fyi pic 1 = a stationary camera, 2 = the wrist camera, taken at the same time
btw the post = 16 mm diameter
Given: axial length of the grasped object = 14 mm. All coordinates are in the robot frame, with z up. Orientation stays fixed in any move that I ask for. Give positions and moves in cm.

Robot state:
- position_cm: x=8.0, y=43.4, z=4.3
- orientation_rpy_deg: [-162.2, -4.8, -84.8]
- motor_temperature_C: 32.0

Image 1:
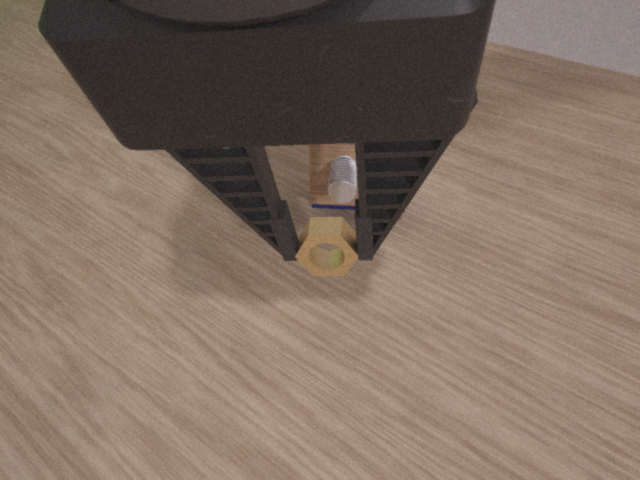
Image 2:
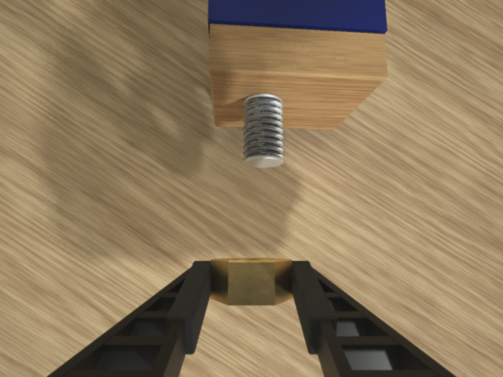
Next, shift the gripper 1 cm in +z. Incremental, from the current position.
x=0.0, y=0.0, z=1.0
